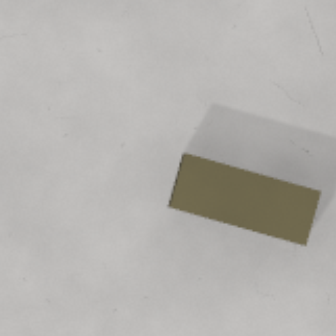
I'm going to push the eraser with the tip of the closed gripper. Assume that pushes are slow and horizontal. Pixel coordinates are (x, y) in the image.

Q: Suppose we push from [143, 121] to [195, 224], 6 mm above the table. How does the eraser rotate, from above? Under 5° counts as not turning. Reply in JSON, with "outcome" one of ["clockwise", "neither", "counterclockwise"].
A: {"outcome": "counterclockwise"}
